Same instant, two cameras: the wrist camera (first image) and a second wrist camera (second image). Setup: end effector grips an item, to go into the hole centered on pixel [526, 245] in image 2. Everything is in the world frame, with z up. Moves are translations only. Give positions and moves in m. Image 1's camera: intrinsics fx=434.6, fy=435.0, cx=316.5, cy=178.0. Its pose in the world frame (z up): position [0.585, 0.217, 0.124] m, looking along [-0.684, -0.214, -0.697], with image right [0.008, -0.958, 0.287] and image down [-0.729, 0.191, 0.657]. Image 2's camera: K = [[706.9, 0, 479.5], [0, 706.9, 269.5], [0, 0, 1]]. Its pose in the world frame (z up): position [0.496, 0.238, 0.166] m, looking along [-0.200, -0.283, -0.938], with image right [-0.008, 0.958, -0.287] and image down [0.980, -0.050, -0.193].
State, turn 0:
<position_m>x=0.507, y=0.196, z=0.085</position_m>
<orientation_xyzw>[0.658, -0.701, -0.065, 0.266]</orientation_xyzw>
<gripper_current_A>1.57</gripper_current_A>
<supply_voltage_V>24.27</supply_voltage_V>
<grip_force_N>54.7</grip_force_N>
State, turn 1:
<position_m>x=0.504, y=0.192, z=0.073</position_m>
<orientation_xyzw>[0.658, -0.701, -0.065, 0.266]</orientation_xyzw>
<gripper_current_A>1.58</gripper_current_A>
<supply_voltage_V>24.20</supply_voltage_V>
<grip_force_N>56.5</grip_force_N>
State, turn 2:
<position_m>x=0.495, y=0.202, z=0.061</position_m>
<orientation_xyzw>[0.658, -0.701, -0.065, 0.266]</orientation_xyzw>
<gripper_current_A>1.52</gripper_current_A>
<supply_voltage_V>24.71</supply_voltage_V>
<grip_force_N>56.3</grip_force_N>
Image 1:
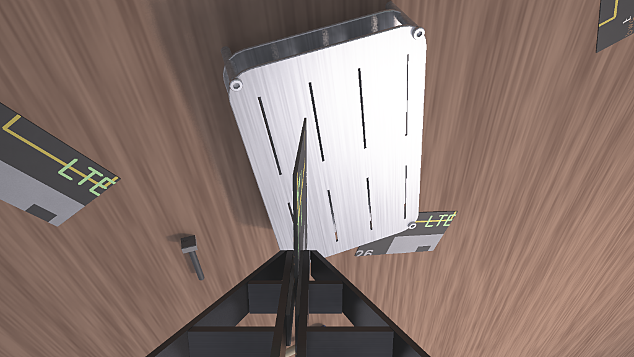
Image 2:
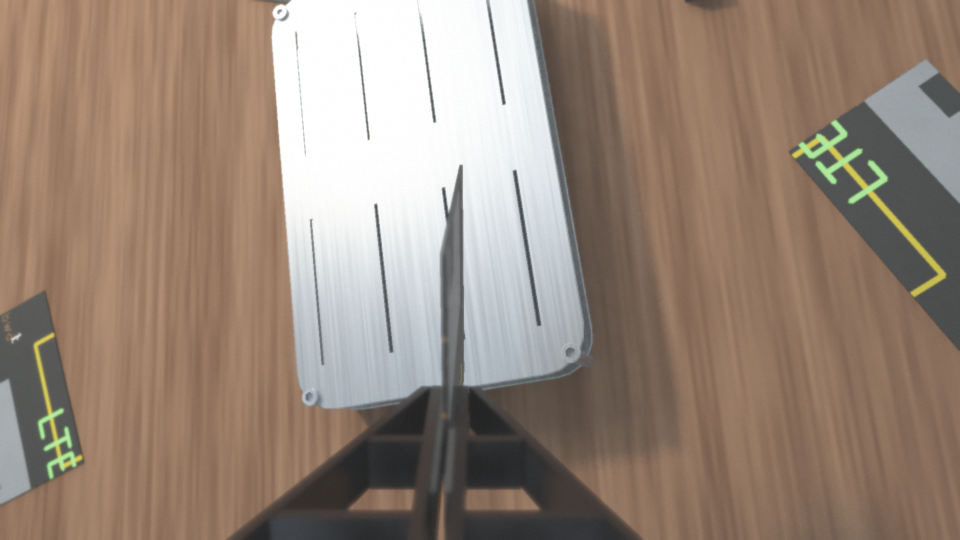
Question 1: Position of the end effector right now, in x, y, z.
x=0.495, y=0.202, z=0.061

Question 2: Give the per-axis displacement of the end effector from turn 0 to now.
x=-0.012, y=0.006, z=-0.024

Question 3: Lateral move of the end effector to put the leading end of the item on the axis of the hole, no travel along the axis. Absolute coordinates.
x=0.475, y=0.205, z=0.061

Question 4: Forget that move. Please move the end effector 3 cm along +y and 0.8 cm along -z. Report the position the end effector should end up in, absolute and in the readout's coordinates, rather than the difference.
x=0.495, y=0.232, z=0.053
